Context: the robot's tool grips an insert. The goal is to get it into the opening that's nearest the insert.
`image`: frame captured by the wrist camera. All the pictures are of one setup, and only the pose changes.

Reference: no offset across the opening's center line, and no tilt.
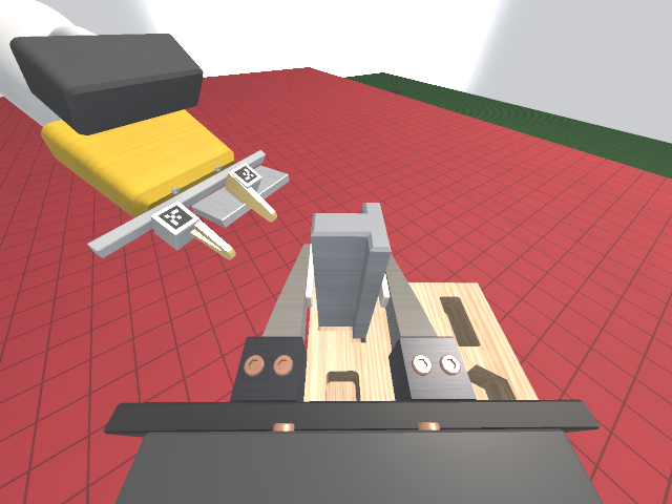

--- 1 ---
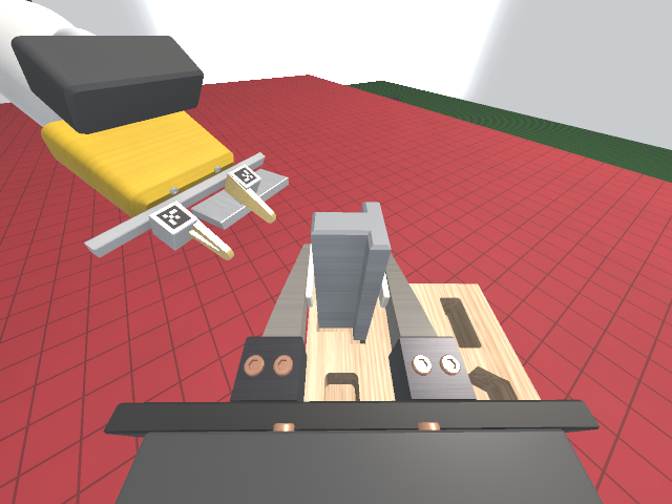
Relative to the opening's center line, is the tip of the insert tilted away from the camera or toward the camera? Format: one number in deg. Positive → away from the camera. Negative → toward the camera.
+0.2

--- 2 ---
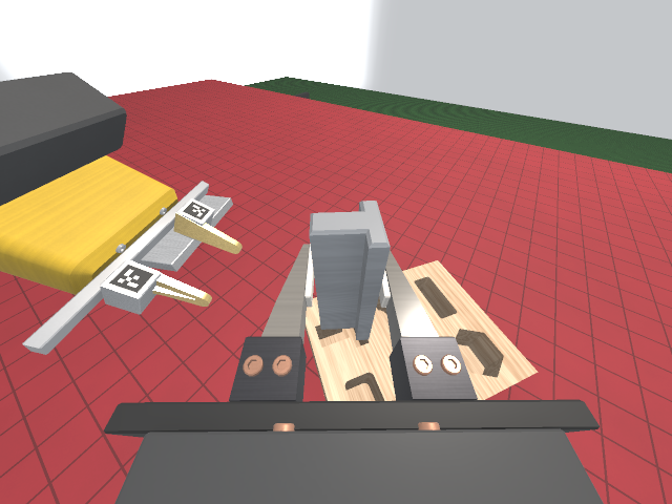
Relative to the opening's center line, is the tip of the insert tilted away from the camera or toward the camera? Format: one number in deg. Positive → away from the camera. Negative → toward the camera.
-0.6

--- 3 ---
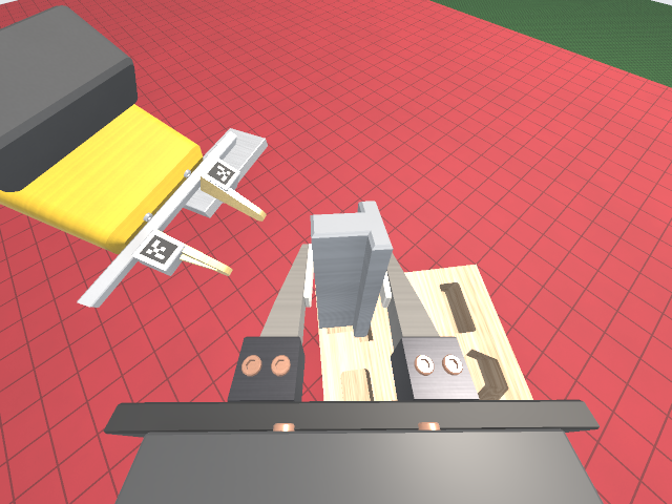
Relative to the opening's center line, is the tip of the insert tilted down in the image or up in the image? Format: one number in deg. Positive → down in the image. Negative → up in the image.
+16.6

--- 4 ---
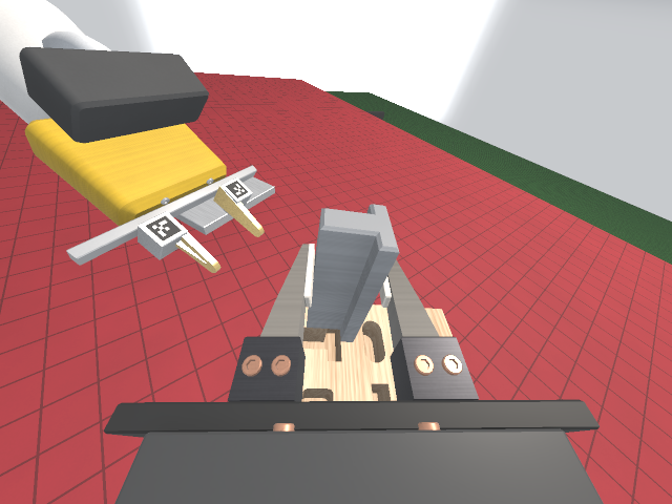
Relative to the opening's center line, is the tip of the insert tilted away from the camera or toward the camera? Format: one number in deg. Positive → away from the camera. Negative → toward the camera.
0.0

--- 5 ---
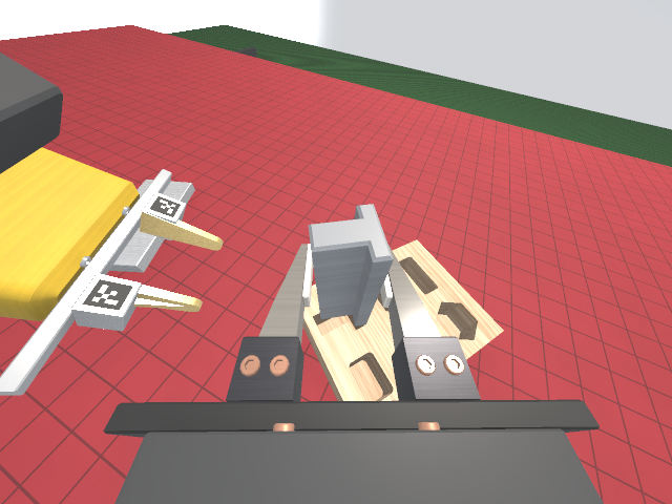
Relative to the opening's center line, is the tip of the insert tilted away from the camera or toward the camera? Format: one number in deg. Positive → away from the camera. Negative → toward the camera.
+3.7

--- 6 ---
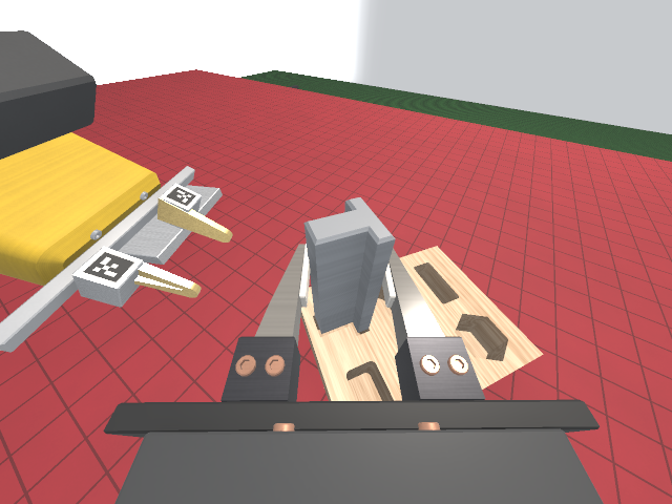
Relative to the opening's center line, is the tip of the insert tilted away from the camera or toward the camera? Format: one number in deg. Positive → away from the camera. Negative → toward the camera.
0.0

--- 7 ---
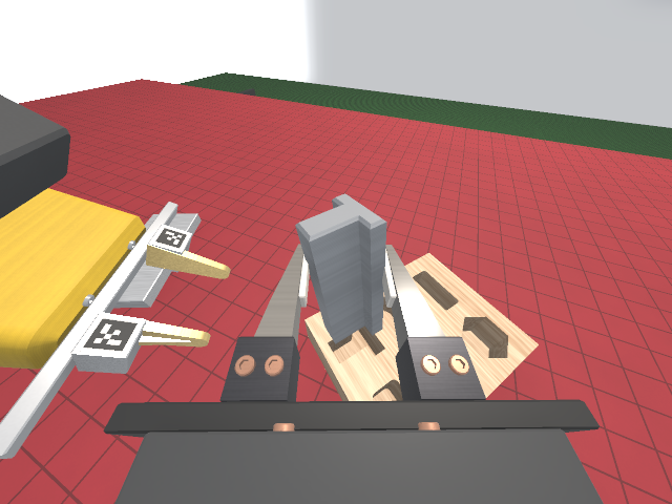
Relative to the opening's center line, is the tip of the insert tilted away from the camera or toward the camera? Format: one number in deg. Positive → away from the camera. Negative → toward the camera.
-3.9
